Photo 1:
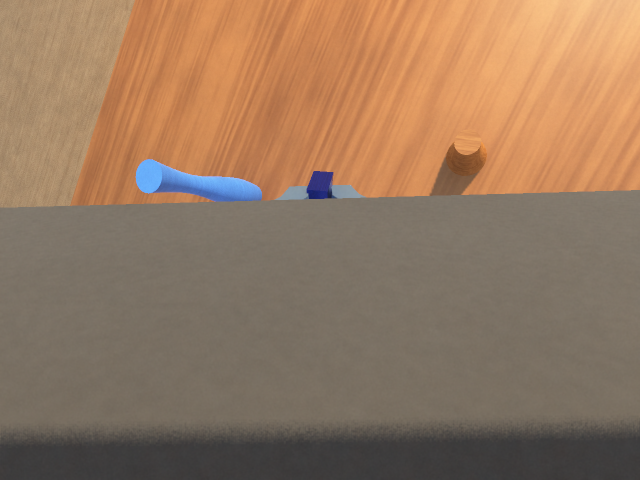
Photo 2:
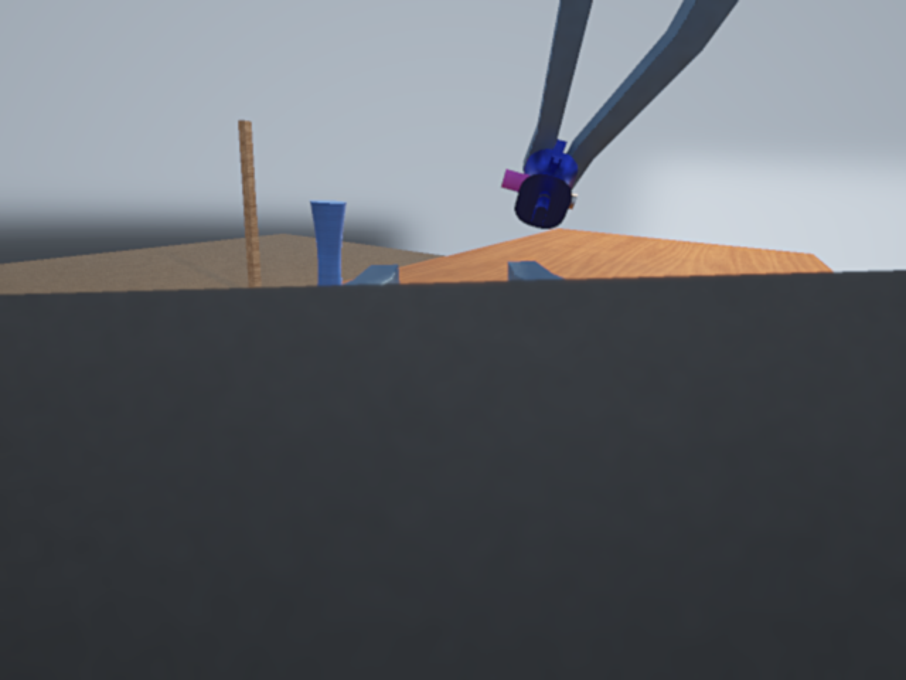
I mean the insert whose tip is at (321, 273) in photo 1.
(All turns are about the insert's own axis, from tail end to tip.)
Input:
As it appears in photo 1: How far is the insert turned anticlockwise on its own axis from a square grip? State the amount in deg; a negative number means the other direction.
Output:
-11

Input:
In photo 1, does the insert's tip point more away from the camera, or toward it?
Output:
Away

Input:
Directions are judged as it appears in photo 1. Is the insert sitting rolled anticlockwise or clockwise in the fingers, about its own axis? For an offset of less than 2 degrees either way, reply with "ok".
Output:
Clockwise

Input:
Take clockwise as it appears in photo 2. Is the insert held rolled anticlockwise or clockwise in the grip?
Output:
Anticlockwise

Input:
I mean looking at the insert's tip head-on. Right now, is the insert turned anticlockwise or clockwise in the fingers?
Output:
Anticlockwise
